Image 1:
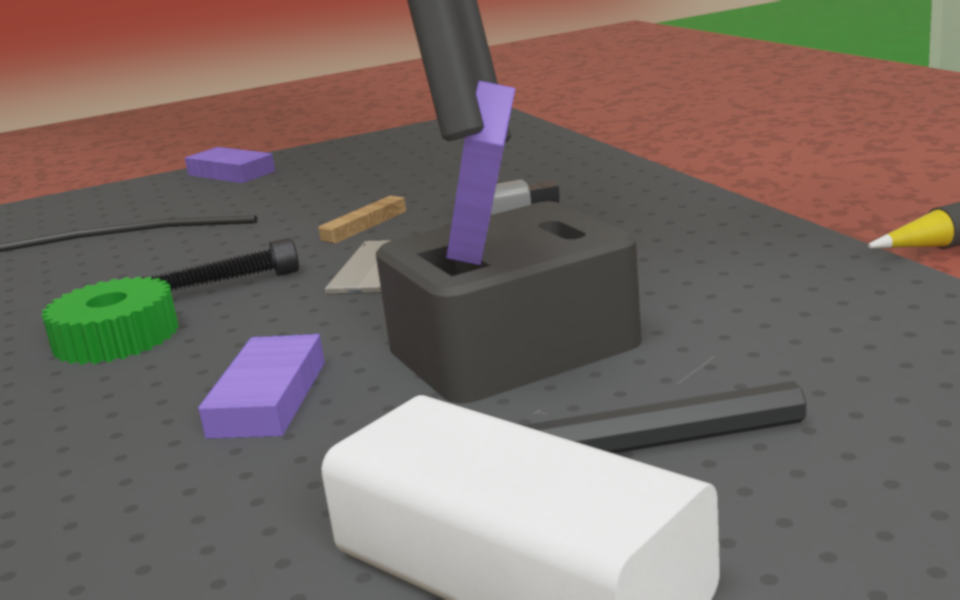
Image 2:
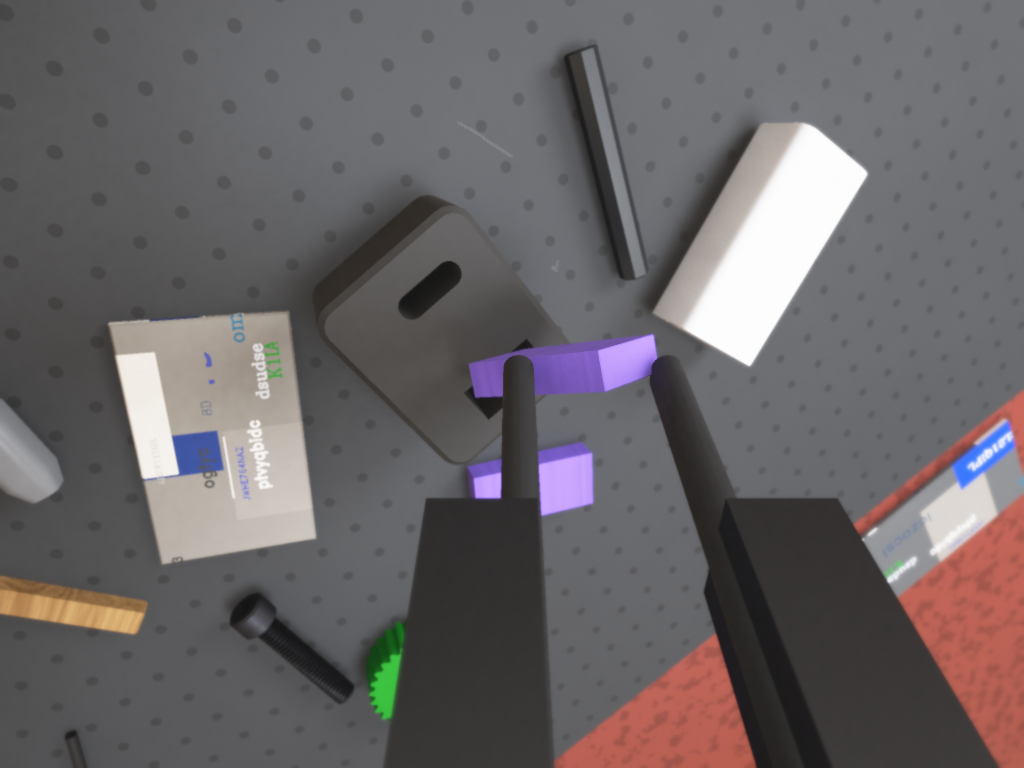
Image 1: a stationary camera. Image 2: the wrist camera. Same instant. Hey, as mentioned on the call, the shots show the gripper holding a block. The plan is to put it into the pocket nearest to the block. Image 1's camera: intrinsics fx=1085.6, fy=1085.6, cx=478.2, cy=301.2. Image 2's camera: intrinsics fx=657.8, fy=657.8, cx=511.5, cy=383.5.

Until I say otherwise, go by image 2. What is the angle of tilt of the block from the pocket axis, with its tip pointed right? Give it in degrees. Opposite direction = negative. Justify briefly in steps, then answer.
Tip at (500, 372)
30 mm back along its center line: (587, 365)
If it were straight, that would be at (539, 416)
The difference has a component of 54.9 px right
At about 4.14 px/mm, that's 54.9 / 4.14 = 13.3 mm
Its rear end leans asin(13.3 / 30) = 26° that way, so its tip points left
So: -26

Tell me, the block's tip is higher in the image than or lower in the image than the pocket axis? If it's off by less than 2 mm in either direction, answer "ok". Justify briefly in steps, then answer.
Tip at (500, 372), pocket at (507, 379)
Gap along the axis ≈ 5.8 mm
Pushed straight in, it lands at (493, 365)
Its miss has a component of 15.7 px up in the image
Scale that way ≈ 3.45 px/mm
Offset = 15.7 / 3.45 = 4.6 mm
So: Higher

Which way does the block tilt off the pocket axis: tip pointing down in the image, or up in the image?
Down

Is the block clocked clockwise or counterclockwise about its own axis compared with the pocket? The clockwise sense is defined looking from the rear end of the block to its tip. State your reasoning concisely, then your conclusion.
Across its tip, its midline runs from (497, 356) to (503, 388)
Matched to the pocket, that would run from (490, 361) to (509, 383)
So it's rolled about 36° clockwise
So: Clockwise

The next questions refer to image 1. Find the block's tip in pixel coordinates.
(469, 233)

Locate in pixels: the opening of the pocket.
(452, 259)

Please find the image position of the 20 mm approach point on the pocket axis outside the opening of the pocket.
(443, 186)

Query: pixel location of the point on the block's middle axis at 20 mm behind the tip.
(479, 179)

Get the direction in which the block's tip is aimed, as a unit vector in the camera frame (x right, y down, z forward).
[-0.12, 0.62, 0.78]

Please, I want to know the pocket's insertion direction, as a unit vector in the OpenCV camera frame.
[0.11, 0.92, 0.37]

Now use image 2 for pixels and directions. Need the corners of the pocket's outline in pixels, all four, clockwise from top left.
(463, 393), (526, 338), (549, 366), (488, 419)

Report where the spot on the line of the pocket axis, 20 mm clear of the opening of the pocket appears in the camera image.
(531, 406)

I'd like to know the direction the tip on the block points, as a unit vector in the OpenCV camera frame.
[-0.68, 0.04, 0.73]

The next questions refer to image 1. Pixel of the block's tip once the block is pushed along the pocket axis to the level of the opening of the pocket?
(472, 253)
